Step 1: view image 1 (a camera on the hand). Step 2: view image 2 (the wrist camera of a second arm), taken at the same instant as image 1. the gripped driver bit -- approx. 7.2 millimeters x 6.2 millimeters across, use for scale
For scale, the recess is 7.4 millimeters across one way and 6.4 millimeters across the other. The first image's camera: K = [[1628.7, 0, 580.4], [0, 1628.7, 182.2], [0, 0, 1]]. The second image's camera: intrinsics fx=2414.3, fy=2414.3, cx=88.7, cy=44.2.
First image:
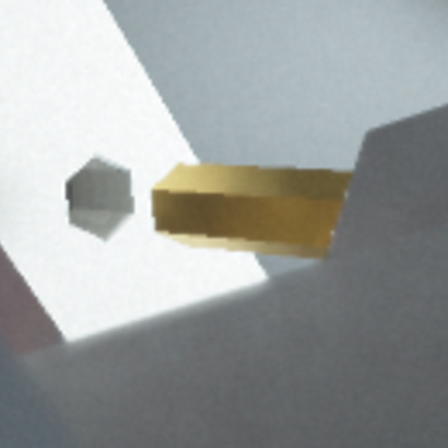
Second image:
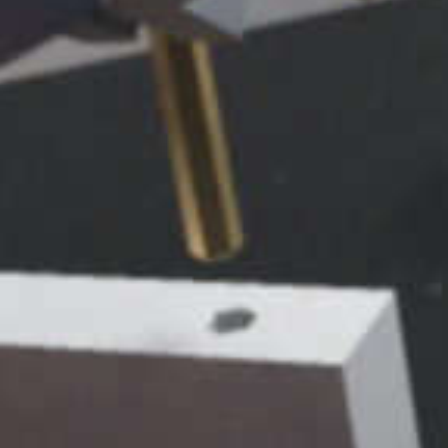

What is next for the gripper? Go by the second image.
It's lined up and straight, so push it straight in.
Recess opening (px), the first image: x=100, y=198
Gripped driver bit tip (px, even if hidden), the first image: x=178, y=204
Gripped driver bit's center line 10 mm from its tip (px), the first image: x=258, y=210
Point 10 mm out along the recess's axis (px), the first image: x=173, y=203
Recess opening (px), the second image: x=230, y=320
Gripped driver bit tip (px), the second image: x=217, y=250
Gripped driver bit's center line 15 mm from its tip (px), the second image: x=198, y=150
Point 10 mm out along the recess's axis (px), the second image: x=218, y=255
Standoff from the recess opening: 11 mm
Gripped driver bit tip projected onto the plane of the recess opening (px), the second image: x=230, y=320
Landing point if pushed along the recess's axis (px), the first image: x=100, y=198
